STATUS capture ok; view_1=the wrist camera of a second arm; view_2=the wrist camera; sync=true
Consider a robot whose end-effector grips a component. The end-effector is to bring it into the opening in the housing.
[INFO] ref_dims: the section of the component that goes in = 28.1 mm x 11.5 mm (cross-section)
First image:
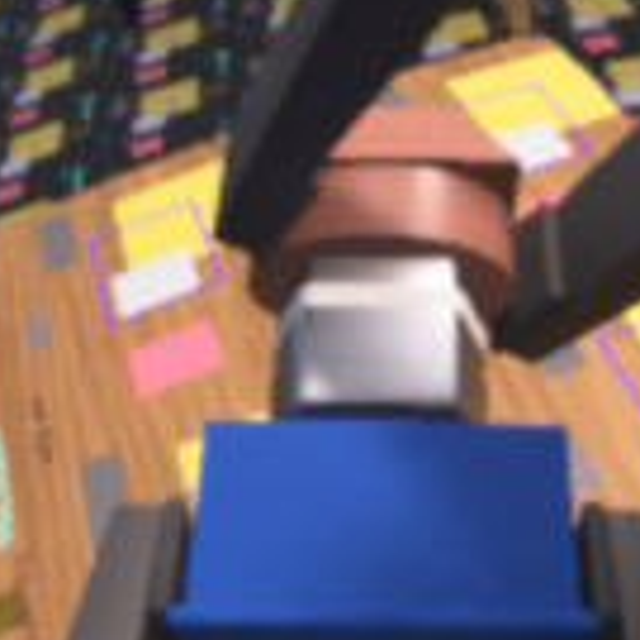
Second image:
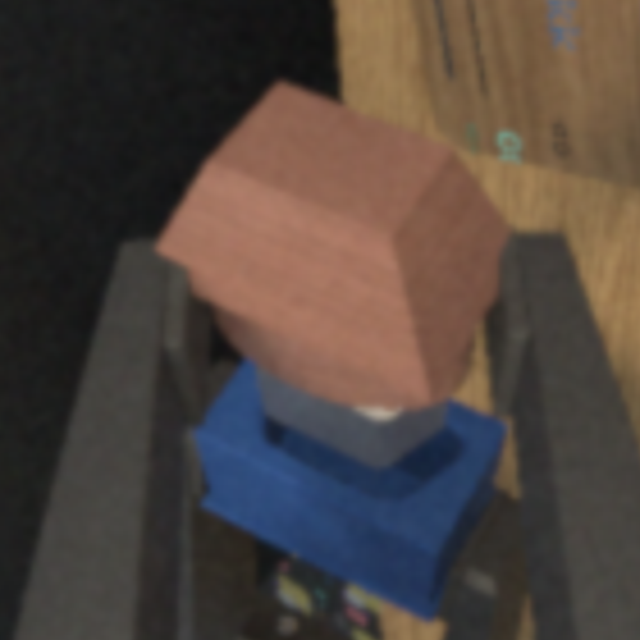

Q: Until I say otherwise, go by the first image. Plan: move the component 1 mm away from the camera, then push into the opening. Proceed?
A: Yes. It's already straight, so go ahead.
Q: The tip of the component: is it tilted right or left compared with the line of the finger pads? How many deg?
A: 0°
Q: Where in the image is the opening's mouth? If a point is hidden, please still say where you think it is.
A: (384,473)
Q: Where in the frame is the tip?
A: (378,427)
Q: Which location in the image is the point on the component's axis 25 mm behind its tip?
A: (380,272)
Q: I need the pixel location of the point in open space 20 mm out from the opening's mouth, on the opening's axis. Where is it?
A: (386,340)
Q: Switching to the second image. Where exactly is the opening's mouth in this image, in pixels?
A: (351,427)
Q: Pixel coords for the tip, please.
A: (340,412)
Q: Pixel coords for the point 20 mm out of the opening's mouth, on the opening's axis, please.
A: (349,352)
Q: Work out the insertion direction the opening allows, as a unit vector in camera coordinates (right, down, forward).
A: [0.00, 0.54, 0.84]
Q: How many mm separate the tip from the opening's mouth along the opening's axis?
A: 6 mm
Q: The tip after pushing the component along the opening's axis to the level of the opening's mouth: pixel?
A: (341,431)
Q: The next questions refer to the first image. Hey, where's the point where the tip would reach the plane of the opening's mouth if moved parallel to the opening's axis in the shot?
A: (377,467)
